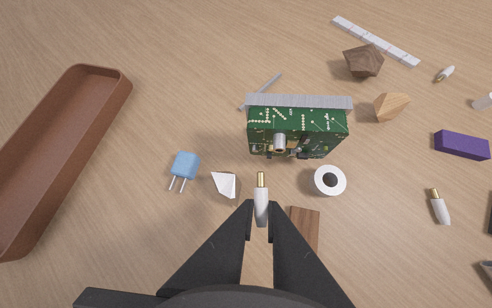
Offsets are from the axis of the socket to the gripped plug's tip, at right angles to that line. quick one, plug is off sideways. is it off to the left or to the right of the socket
to the left

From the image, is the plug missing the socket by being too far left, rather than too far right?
Yes

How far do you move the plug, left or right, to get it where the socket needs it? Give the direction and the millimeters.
12 mm right

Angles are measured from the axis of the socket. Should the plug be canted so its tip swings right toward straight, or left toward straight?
Right

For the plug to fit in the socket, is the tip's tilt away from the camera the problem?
No
